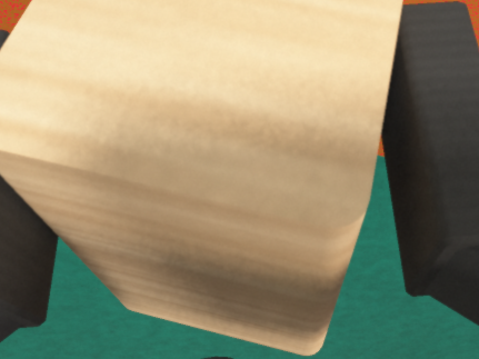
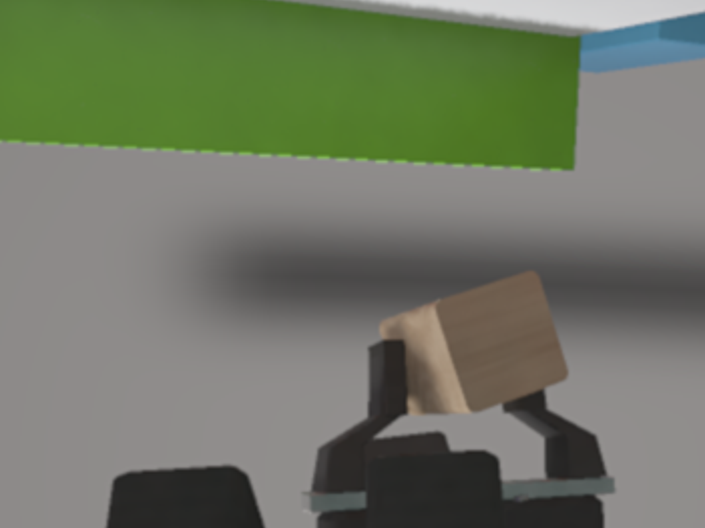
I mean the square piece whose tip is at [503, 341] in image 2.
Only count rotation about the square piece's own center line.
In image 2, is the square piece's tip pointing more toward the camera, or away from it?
Toward
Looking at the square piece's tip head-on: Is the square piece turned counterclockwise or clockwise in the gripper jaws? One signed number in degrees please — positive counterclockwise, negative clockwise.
17
